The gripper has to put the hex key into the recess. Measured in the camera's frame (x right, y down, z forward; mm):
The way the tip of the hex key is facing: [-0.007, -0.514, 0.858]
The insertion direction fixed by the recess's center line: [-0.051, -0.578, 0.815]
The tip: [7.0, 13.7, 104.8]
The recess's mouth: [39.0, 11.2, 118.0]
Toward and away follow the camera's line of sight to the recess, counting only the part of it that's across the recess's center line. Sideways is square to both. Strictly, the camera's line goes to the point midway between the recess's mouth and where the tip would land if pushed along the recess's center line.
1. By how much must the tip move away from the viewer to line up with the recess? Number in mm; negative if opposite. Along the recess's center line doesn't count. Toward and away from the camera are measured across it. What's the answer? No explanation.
16
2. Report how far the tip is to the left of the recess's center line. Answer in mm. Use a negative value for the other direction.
29
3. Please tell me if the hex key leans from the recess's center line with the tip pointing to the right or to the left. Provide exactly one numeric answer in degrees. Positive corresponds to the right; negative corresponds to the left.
0.8
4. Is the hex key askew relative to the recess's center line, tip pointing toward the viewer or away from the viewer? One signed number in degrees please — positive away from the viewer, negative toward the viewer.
5.0
